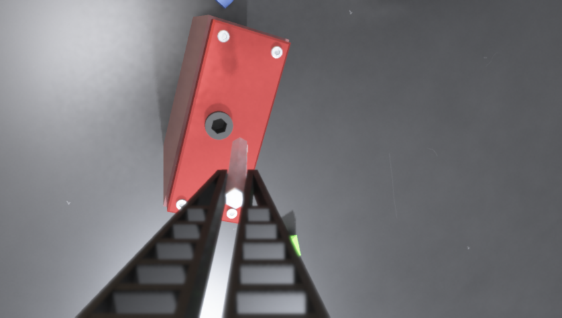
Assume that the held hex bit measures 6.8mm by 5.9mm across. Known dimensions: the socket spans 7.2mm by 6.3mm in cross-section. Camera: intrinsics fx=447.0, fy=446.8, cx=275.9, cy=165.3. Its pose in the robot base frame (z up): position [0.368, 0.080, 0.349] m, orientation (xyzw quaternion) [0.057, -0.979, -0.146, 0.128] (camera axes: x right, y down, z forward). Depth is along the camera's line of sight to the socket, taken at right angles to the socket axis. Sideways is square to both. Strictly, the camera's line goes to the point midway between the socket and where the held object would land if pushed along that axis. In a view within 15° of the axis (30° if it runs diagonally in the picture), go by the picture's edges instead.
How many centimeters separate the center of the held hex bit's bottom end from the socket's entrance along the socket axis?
Unclear when looking along the axis: roughly 0.70 to 2.80 cm. A look from the side would help.
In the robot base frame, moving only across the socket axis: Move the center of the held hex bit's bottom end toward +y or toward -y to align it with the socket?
-y
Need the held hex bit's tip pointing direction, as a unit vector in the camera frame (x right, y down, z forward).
[-0.05, -0.34, 0.94]
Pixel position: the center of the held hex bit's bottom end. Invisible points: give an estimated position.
(240, 145)
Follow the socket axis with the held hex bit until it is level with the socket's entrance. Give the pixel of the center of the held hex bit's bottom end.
(233, 134)
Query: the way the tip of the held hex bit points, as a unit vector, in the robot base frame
[-0.18, -0.06, -0.98]
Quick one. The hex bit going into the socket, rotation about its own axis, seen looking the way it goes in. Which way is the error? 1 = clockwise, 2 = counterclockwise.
2
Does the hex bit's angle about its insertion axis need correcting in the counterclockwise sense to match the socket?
No.
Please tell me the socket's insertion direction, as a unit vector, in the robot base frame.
[0.00, 0.00, -1.00]
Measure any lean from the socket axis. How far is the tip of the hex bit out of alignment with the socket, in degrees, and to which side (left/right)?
10 degrees, right
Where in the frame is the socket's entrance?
(219, 126)
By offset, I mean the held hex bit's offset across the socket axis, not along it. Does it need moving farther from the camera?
No.
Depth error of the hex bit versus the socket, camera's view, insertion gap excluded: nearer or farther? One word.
farther
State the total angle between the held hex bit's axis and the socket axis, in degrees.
11
